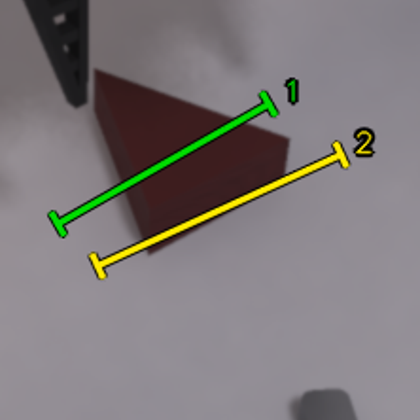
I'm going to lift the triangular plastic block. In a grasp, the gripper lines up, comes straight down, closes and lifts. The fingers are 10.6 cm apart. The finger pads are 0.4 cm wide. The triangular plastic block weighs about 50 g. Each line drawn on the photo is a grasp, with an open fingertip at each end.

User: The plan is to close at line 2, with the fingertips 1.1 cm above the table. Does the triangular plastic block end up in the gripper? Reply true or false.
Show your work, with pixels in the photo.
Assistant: Open fingertips: (97, 265) and (340, 154)
Way in: clear.
Between the pads: nothing. They close 0.2 cm to the side of it.
Answer: false
